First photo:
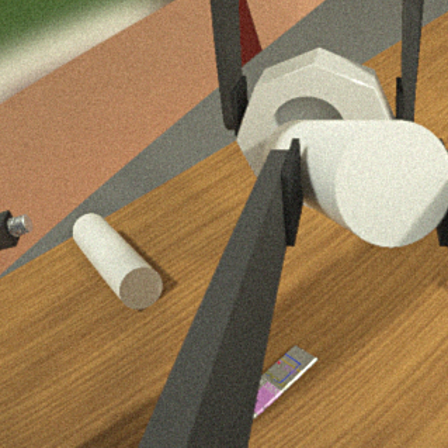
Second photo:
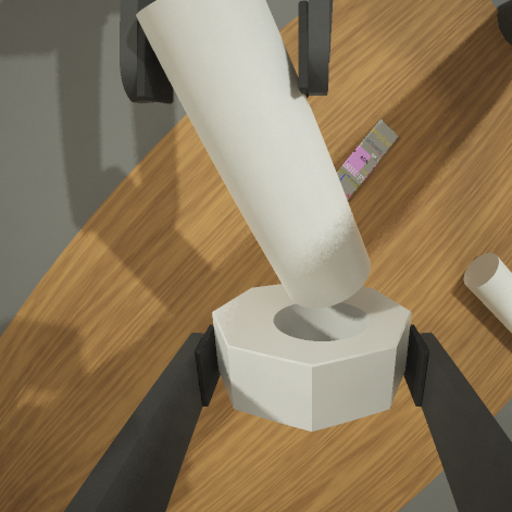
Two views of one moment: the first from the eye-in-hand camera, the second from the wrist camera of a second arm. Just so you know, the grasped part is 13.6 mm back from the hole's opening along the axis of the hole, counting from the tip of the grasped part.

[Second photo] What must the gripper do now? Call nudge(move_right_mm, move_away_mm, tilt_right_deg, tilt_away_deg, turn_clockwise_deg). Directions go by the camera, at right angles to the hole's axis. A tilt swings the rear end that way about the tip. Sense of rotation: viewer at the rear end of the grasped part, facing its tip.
nudge(-1.8, -4.1, 20, 25, 0)
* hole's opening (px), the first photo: (308, 131)
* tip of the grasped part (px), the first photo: (299, 156)
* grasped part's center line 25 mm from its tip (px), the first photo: (317, 161)
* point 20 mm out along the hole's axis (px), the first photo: (302, 155)
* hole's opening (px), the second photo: (321, 318)
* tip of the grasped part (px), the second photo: (327, 274)
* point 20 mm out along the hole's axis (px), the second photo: (322, 258)
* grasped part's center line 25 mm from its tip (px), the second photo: (298, 212)
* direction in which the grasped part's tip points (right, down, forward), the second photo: [0.35, 0.75, 0.56]
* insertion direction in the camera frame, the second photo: [0.00, 0.98, 0.22]
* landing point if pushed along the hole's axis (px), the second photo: (327, 313)
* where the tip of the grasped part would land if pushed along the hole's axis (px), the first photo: (303, 140)
